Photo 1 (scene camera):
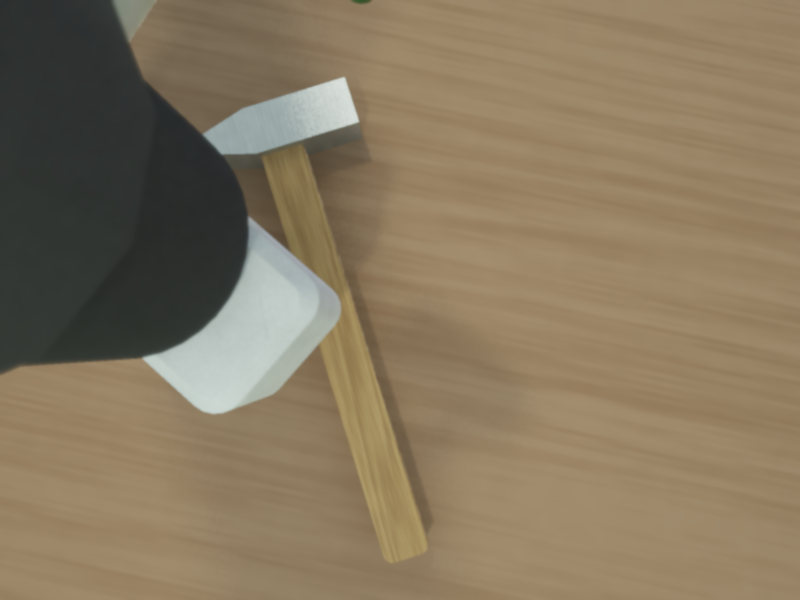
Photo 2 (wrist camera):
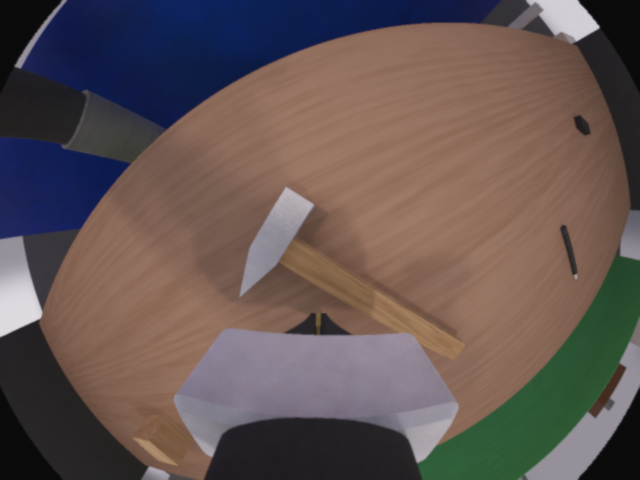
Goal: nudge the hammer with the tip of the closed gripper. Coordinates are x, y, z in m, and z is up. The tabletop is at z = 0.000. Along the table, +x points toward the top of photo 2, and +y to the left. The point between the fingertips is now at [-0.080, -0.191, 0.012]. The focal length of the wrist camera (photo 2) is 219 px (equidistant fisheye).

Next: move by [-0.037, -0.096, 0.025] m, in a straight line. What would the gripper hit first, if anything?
Nothing
